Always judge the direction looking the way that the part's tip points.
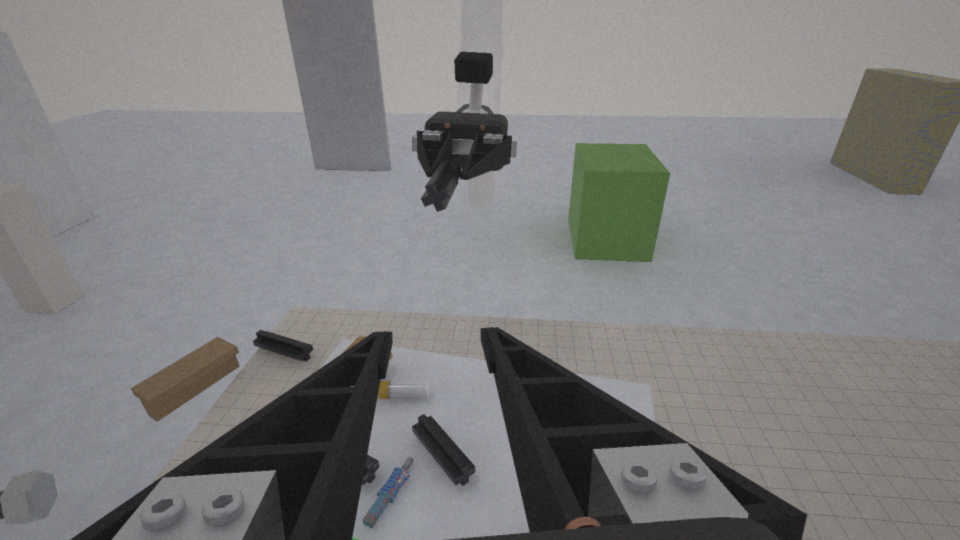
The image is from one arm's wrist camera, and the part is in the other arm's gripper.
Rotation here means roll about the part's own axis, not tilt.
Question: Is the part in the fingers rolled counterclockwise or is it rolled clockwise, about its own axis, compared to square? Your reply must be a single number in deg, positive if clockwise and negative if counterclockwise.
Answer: +25

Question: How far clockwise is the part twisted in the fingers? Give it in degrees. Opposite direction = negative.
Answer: +25
